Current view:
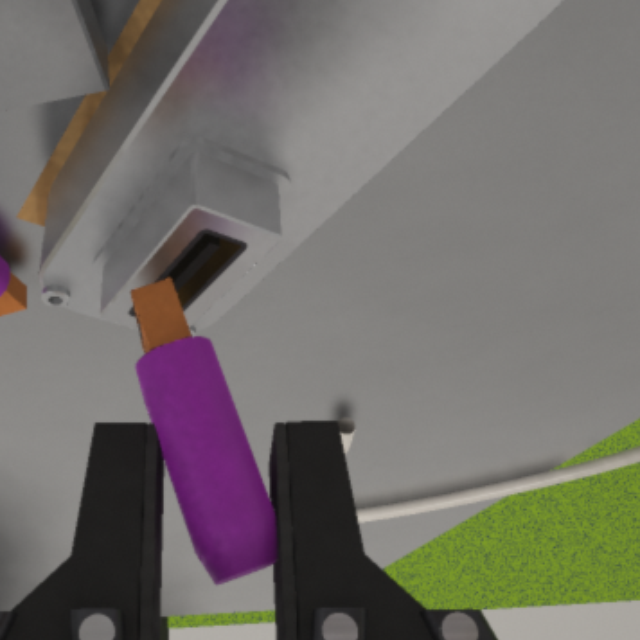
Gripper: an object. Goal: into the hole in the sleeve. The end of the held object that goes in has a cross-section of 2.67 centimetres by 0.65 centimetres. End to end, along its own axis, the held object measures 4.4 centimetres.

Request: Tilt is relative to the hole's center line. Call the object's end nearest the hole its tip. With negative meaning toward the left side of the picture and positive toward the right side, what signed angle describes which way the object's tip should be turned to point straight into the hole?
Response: +19.7°

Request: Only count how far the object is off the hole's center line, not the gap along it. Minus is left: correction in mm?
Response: 5 mm

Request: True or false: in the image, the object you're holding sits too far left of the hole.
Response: True

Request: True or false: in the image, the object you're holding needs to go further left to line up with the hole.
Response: False

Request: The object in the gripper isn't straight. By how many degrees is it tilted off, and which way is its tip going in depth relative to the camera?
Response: 11.4°, tip toward the camera

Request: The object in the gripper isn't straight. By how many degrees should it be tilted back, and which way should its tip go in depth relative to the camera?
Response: 11.4°, tip away from the camera

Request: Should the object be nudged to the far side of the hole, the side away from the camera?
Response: Yes

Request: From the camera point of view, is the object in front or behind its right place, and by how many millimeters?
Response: In front, 1 mm

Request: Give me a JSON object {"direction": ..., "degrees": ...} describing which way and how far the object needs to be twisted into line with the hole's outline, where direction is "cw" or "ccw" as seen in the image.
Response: {"direction": "cw", "degrees": 31.2}
